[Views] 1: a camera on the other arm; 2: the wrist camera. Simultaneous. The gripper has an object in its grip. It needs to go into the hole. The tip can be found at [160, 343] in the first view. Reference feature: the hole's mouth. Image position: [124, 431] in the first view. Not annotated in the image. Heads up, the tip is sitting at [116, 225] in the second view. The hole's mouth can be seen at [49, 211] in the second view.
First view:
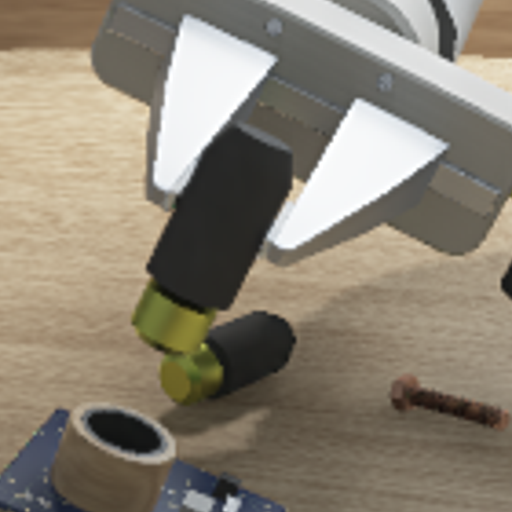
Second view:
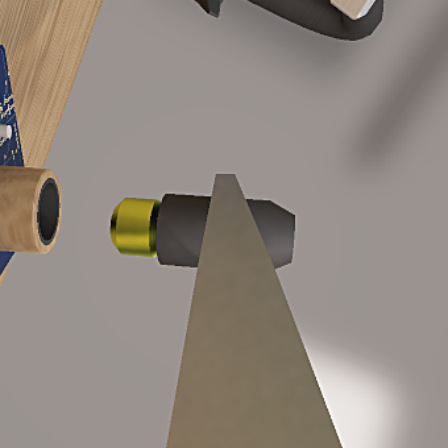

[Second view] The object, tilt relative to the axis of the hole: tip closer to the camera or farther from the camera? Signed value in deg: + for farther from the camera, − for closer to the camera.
+8

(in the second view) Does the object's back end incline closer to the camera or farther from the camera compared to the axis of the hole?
closer

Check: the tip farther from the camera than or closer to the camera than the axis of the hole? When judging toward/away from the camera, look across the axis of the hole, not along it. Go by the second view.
closer

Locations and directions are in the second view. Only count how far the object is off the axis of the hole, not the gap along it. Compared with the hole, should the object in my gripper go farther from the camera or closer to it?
It should go farther from the camera.
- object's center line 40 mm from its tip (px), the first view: [242, 178]
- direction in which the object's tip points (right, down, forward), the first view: [-0.44, 0.81, 0.39]
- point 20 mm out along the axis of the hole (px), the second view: [117, 216]
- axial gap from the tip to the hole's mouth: 20.7 mm
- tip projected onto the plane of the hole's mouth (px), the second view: [44, 219]
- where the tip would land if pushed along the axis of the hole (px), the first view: [129, 424]
